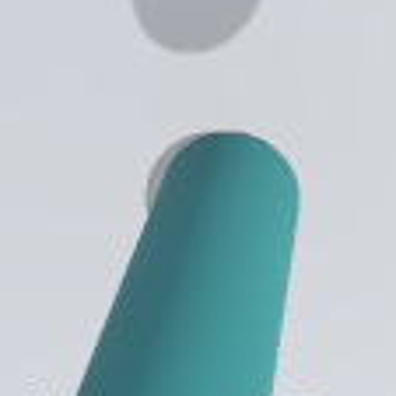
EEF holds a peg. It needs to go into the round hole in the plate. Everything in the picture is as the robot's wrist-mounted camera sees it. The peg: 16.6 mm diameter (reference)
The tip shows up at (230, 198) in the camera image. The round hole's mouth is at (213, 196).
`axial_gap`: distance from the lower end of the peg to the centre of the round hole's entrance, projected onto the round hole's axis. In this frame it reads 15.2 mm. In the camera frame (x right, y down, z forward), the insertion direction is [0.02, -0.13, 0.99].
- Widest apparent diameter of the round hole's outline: 136 px
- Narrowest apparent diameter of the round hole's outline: 131 px
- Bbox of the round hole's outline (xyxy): [145, 131, 281, 262]
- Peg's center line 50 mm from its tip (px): (184, 367)
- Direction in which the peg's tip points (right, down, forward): [0.12, -0.13, 0.98]
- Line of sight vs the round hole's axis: 18 degrees
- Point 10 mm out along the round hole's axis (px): (214, 222)
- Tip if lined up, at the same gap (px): (214, 236)
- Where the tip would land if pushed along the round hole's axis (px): (228, 161)
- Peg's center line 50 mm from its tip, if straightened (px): (240, 368)

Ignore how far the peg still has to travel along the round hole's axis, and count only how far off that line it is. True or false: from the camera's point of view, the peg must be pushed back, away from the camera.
True

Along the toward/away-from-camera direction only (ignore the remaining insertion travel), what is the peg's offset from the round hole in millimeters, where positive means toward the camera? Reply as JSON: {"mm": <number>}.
{"mm": 5}

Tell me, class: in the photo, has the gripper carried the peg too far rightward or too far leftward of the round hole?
It has carried it too far rightward.

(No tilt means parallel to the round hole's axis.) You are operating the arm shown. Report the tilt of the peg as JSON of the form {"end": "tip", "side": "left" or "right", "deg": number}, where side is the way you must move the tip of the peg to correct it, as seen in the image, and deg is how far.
{"end": "tip", "side": "left", "deg": 6}

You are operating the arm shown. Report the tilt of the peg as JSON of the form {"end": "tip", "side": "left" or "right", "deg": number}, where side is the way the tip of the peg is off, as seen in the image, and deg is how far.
{"end": "tip", "side": "right", "deg": 6}
